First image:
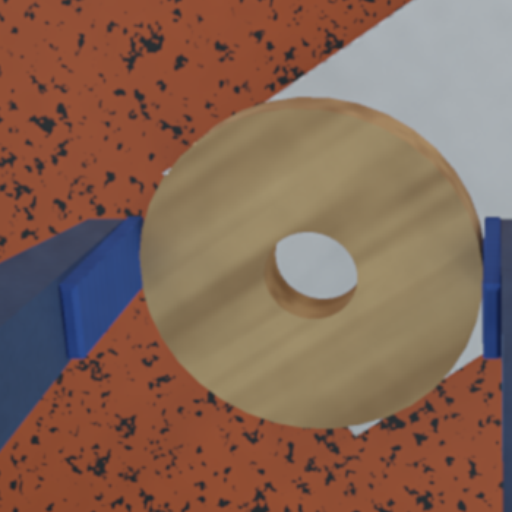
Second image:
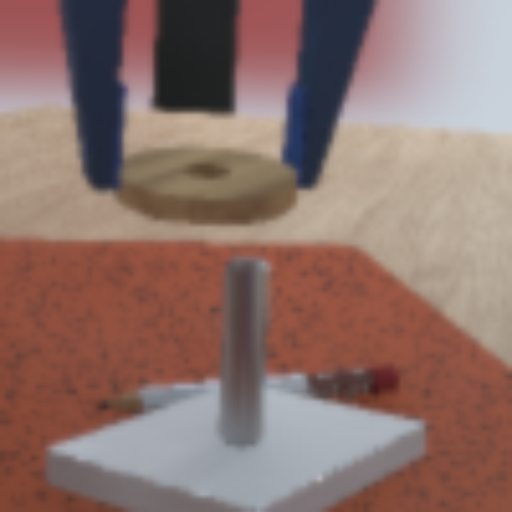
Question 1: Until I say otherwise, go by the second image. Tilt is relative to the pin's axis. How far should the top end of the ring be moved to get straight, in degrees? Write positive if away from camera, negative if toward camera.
+9°
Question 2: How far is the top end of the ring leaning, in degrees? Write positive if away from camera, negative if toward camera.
-9°
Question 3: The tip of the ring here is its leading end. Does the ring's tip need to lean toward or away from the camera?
It needs to lean toward the camera.
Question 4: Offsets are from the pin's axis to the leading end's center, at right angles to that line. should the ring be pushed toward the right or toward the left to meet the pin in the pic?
toward the right
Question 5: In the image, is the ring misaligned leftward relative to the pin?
Yes
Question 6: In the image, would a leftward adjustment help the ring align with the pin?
No
